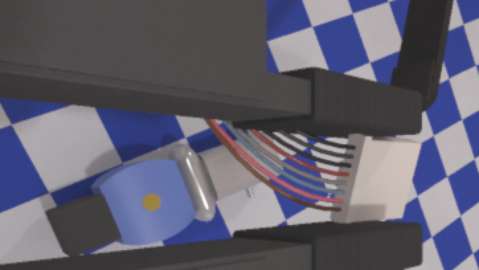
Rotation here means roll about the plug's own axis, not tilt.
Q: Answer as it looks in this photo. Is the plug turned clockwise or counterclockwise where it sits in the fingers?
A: clockwise
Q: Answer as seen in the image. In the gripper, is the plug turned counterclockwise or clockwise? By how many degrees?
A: 19° clockwise
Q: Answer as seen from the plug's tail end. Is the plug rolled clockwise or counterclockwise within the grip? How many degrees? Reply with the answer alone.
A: 19° clockwise
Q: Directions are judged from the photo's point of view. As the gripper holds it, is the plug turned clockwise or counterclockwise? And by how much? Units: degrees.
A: 19° clockwise
